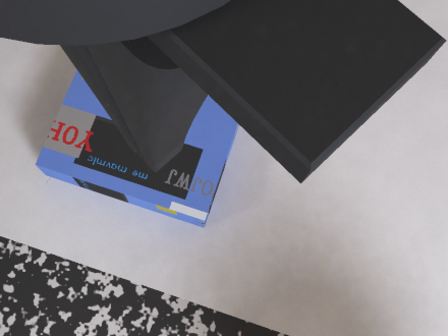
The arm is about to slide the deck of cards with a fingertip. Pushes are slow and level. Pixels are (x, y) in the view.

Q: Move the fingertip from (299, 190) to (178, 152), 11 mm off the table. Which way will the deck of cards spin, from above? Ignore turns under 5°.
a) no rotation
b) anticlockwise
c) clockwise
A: a
